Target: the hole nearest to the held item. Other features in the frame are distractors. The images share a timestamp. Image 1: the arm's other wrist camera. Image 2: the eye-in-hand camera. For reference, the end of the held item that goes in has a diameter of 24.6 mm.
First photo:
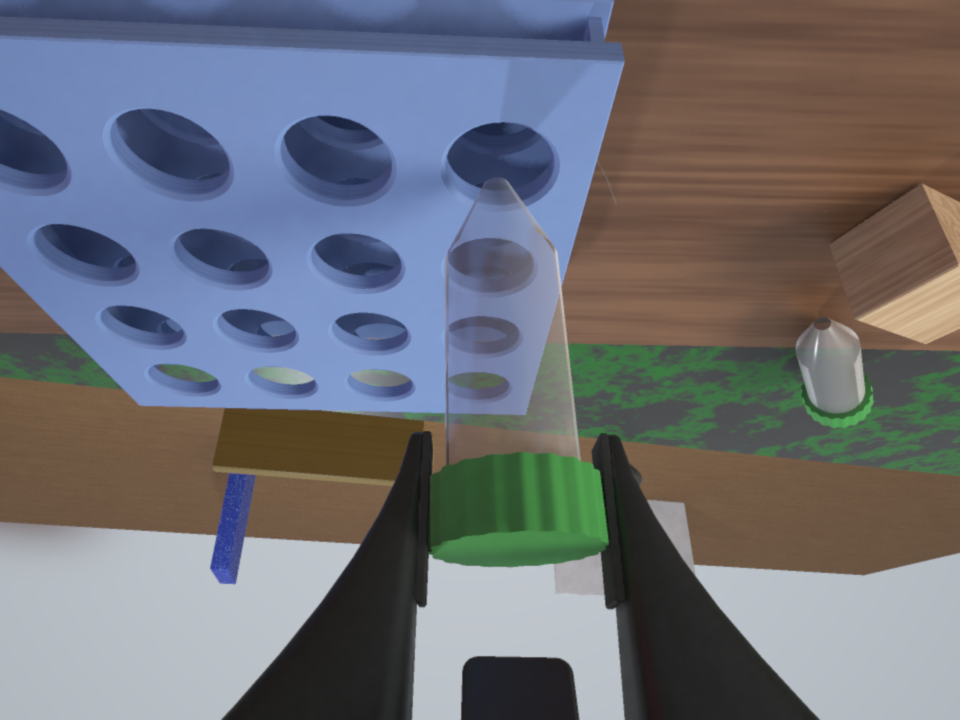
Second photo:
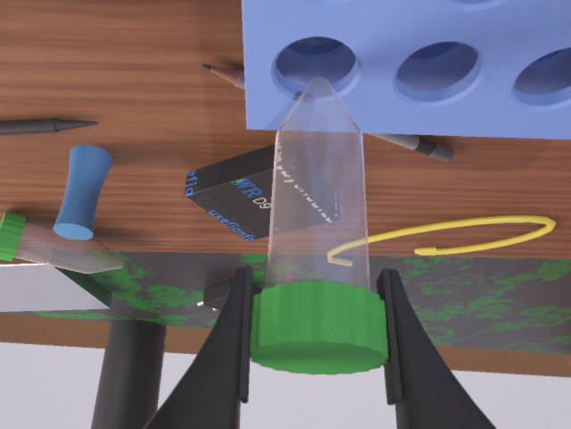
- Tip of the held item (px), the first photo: (496, 186)
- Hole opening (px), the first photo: (499, 170)
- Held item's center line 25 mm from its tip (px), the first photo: (501, 274)
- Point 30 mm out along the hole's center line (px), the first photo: (501, 272)
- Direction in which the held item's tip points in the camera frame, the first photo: [-0.03, -0.88, 0.47]
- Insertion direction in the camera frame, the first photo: [0.01, -0.87, 0.48]
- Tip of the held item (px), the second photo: (319, 84)
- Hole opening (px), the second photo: (316, 72)
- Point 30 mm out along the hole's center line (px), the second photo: (318, 151)
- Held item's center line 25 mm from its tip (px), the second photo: (318, 149)
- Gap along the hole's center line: 5.1 mm
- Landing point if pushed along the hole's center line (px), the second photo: (318, 72)
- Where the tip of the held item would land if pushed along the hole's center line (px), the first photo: (496, 171)
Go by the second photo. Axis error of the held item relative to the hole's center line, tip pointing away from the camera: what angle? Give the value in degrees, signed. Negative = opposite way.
1
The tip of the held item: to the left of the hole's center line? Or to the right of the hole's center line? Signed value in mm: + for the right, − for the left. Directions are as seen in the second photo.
0.9
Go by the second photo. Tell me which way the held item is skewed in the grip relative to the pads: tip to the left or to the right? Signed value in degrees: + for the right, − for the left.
2
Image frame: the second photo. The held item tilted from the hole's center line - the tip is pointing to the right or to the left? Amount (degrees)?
2° right
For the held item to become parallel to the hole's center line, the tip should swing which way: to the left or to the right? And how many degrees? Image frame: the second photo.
2° left
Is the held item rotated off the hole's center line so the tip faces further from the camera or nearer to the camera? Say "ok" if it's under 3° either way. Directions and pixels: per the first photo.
ok
